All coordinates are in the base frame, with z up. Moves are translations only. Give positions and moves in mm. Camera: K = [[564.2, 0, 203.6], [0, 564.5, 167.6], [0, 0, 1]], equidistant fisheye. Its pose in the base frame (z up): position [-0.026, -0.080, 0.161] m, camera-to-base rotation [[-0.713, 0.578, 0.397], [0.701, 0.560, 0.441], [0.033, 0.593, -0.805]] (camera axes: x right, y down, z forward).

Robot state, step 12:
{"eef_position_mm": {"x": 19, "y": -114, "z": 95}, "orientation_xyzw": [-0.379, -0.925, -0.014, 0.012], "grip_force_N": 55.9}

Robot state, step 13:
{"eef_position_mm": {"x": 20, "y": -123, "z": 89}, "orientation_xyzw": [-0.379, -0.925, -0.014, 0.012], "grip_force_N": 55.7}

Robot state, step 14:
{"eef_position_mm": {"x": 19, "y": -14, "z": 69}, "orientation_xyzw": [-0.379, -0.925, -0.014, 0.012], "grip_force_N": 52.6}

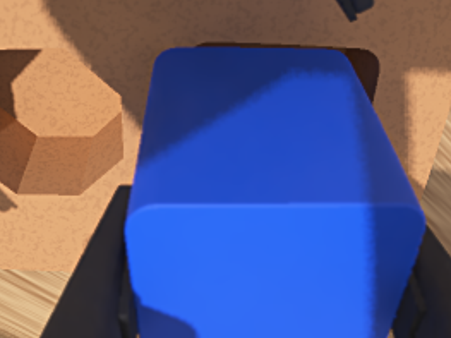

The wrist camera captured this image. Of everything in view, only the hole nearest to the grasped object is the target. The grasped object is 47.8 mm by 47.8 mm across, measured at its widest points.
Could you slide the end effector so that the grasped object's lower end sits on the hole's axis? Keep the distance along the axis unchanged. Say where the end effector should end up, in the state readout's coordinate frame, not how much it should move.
{"x": 14, "y": -9, "z": 69}
